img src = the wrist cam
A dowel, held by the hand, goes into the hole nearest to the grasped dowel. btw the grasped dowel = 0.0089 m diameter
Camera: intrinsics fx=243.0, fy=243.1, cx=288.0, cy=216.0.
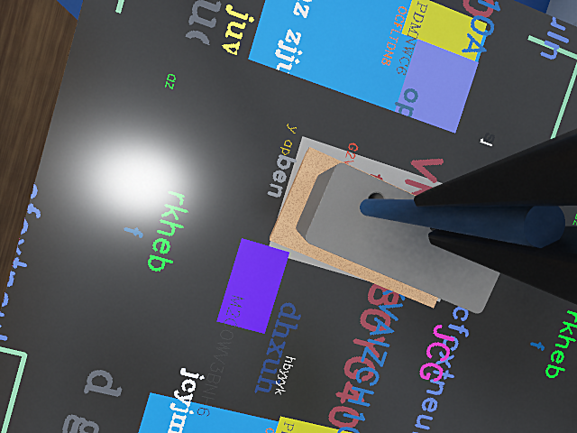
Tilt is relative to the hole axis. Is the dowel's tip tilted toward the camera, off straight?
Yes.
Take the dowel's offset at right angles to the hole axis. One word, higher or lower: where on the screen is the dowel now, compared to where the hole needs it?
lower
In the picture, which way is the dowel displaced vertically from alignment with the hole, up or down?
Down
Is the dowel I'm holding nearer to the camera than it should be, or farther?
It's nearer than it should be.
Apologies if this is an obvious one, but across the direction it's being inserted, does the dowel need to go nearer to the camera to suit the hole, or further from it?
further
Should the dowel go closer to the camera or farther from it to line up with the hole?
Farther
